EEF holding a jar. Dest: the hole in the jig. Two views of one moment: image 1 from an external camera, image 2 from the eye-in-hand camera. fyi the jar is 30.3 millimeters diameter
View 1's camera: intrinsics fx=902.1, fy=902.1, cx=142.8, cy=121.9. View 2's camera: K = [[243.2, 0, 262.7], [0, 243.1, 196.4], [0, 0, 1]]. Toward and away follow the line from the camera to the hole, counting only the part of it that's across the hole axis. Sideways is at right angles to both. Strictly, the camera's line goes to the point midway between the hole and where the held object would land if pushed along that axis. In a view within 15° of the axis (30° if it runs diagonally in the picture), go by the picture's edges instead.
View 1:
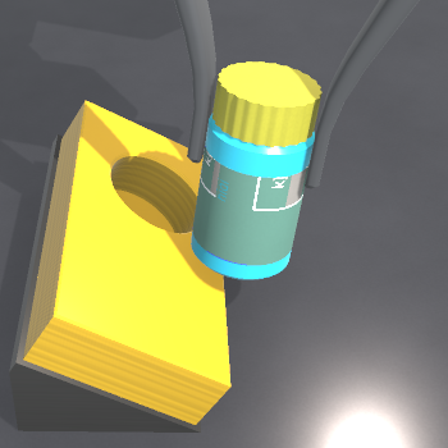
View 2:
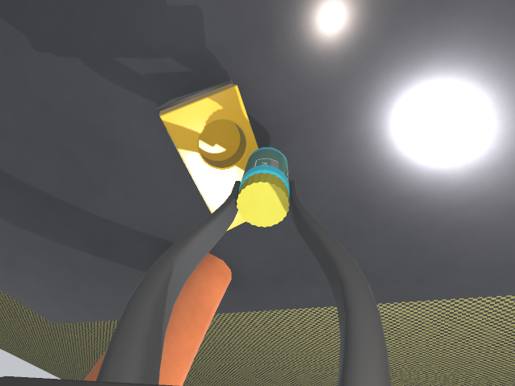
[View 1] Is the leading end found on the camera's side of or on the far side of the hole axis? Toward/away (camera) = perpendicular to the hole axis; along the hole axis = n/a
camera's side

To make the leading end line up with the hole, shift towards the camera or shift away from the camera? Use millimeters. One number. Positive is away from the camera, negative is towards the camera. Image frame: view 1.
12.8

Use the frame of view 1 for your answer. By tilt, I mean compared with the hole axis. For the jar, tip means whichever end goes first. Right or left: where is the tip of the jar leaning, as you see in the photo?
right

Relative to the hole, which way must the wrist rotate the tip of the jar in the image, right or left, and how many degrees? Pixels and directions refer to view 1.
Left, 24 degrees
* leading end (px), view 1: x=239, y=253
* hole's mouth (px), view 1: x=158, y=191
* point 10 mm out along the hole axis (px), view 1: x=173, y=170
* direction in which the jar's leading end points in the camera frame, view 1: [-0.10, 0.88, 0.47]
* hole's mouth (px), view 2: x=223, y=145
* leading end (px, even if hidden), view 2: x=267, y=165
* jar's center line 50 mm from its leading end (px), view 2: x=263, y=198
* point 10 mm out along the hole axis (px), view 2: x=226, y=149
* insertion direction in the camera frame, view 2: [-0.35, -0.44, 0.83]
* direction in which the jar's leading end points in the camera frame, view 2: [0.06, -0.49, 0.87]
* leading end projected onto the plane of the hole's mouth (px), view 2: x=263, y=162
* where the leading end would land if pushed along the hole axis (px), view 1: x=224, y=270
